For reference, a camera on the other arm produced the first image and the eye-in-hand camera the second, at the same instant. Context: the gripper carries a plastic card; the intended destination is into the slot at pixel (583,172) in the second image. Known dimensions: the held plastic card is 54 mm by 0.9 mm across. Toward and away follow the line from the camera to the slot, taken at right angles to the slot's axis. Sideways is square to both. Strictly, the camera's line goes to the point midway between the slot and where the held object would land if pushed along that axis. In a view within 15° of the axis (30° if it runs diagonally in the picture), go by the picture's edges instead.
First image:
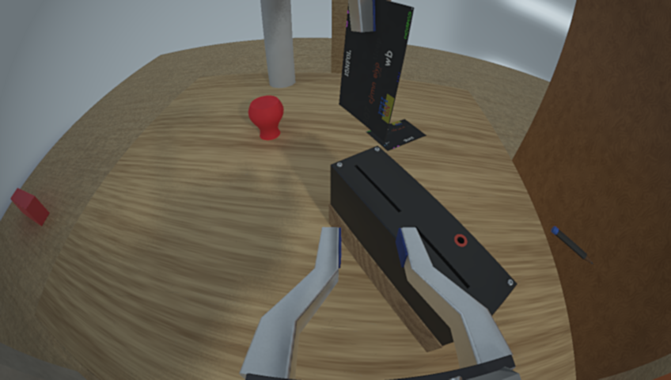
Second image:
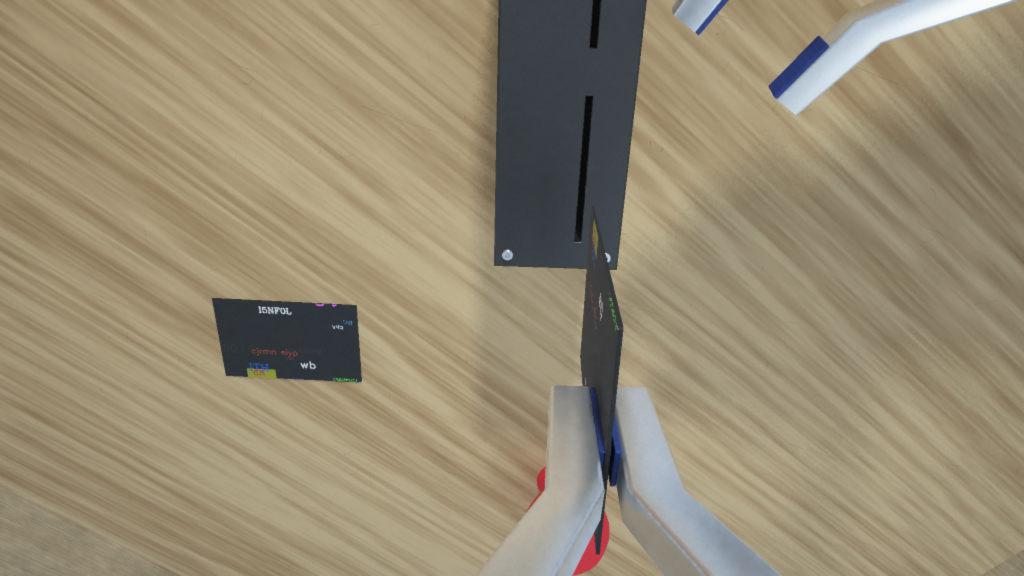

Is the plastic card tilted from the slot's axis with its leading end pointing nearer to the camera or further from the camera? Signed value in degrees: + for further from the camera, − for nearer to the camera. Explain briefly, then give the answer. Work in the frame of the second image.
Leading end at [586, 285]
50 mm back along its center line: [596, 360]
If it were straight, that would be at [607, 364]
The difference has a component of 7.0 px nearer to the camera
At about 3.4 px/mm, that's 7.0 / 3.4 = 2.1 mm
Its tail end leans asin(2.1 / 50) = 2° that way, so its leading end points further from the camera
Answer: 2

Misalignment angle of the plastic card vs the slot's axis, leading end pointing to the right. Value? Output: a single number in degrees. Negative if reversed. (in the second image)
2

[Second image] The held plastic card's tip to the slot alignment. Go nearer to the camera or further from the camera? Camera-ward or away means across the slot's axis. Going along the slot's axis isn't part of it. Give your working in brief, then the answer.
The second image: leading end at [586, 285], slot at [583, 172]
The first image: leading end at [359, 121], slot at [376, 186]
Let g be the gap along the axis, d the offset away from the second image's camera, and s the offset to the right in the second image
s ≈ -11.2 mm
In the second image it looks 34.1 mm out along the axis: 0.24 g + 0.97 d + 0.1 s = 34.1
In the first image it looks 43.4 mm out along the axis: 0.68 g + 0.27 d - 0.68 s = 43.4
Solving: g = 42.4 mm, d = 25.8 mm
Answer: Nearer

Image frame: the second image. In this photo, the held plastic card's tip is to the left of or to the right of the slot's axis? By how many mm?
Left, 11.2 mm
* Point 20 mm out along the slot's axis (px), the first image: [380, 167]
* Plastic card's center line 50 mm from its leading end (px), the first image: [370, 54]
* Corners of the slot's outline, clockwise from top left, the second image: [585, 95], [593, 96], [581, 242], [574, 242]
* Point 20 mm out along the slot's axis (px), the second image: [588, 185]
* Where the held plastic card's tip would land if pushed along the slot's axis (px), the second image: [575, 243]
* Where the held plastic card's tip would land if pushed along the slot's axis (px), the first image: [355, 164]

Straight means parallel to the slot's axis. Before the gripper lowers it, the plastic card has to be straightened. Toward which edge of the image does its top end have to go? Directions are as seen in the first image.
Left

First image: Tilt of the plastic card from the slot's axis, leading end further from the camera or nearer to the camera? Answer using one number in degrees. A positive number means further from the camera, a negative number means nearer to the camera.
-1

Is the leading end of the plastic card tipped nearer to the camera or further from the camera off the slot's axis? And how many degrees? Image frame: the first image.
Nearer, 1°
